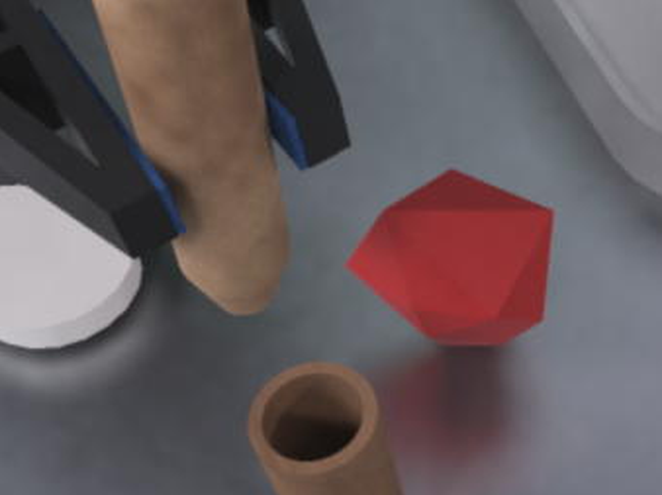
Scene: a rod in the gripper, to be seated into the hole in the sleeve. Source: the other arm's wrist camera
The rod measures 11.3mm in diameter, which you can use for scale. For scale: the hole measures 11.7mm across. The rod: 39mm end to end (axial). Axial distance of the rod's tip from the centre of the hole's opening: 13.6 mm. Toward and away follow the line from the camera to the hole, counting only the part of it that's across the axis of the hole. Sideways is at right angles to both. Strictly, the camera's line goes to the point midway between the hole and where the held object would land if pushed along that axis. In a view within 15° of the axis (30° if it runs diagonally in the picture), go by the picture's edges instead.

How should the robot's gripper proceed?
Tilt the rod's rear end 6 degrees left, pivoting on its tip. Move the rod 1.6 mm right and 8.6 mm toward the camera. Then slide it straight in.
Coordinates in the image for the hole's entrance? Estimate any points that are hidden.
(312, 416)
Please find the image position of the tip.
(246, 293)
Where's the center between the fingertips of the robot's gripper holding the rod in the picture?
(237, 178)
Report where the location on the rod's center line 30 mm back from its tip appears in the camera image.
(185, 55)
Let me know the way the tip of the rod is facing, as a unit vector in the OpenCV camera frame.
[0.01, 0.60, 0.80]
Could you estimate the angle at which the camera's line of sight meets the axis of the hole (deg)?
34 degrees
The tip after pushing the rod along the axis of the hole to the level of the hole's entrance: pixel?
(276, 365)
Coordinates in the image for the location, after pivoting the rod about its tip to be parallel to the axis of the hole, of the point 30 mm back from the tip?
(150, 65)
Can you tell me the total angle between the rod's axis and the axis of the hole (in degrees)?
6 degrees
